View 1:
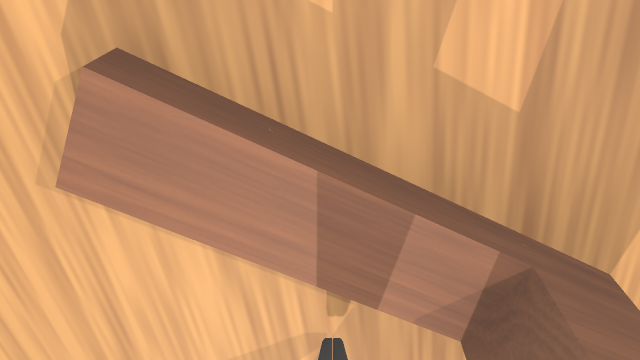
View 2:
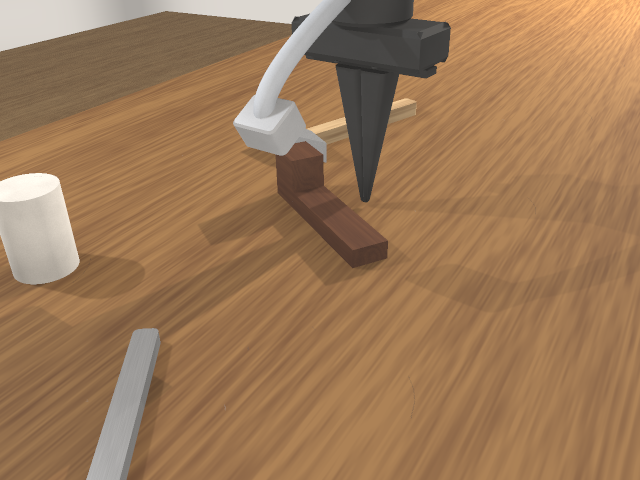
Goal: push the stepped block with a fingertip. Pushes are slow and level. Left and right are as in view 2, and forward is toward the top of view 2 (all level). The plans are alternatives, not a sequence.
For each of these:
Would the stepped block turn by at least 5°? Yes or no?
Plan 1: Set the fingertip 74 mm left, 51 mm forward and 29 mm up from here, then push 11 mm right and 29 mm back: No
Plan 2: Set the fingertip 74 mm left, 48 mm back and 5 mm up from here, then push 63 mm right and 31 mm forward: Yes
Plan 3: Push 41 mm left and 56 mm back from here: Yes
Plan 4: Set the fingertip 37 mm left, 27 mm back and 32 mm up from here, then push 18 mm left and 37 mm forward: No
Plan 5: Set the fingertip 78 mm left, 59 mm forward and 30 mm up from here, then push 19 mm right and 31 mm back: No
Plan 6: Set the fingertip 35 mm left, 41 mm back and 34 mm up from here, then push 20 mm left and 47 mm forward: No
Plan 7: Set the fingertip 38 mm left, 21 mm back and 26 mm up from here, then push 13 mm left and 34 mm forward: No
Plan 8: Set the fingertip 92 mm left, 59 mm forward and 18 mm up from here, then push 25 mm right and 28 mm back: No
